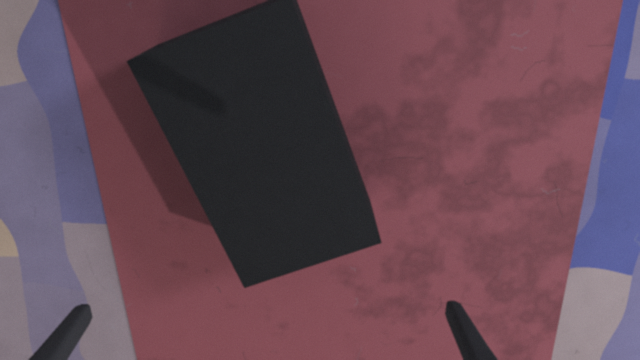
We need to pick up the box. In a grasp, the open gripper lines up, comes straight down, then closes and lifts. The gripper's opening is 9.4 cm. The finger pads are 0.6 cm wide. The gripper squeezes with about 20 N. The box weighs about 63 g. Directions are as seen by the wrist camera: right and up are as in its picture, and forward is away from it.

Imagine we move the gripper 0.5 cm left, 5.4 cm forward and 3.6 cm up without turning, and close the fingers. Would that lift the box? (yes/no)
no

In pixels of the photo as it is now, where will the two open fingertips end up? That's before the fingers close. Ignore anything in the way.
(142, 175) and (395, 174)

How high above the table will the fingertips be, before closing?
4.6 cm
